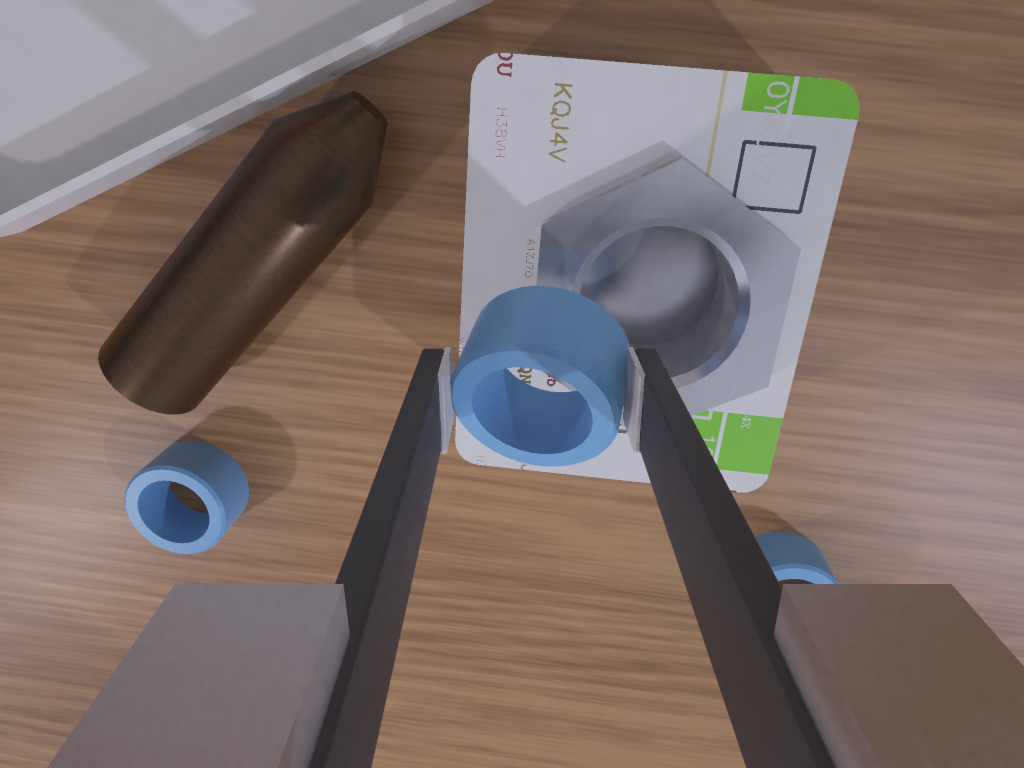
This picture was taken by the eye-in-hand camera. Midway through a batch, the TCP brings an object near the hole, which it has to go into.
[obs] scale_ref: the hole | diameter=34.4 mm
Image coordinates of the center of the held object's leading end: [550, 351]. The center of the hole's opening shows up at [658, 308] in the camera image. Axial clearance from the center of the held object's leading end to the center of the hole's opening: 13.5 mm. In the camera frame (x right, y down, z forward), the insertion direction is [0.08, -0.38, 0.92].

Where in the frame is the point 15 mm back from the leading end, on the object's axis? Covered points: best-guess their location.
[534, 404]
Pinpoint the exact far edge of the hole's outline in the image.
[665, 381]
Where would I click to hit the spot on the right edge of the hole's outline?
[740, 297]
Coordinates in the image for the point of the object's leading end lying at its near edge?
[530, 286]
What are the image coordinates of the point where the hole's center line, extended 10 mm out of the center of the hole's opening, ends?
[664, 322]
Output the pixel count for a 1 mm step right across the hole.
4.7
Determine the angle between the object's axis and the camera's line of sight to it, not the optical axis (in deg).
44°
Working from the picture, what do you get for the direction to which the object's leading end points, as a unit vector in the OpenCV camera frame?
[0.24, -0.69, 0.68]
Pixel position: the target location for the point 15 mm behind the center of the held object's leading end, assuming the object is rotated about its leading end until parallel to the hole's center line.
[547, 379]
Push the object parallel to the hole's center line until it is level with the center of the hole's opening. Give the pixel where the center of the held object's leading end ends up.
[553, 330]
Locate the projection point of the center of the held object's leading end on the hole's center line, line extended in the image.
[666, 327]
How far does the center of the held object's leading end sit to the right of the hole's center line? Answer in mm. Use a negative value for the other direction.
-23.2
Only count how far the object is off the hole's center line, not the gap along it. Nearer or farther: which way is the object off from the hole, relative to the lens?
Farther
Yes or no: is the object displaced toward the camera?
No
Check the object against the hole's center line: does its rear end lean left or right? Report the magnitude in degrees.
Left, 13°
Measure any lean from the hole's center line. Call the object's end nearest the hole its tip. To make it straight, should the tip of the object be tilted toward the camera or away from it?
The tip should be tilted 21° away from the camera.
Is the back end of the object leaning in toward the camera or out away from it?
away
